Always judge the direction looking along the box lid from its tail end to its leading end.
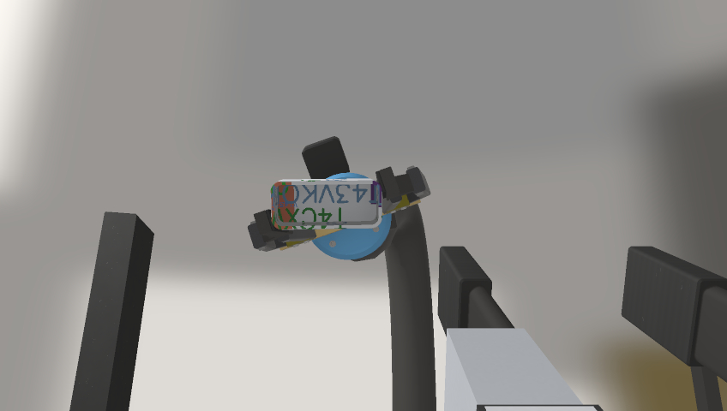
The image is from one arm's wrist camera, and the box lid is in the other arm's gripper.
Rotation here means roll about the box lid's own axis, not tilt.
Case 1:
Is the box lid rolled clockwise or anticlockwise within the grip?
anticlockwise
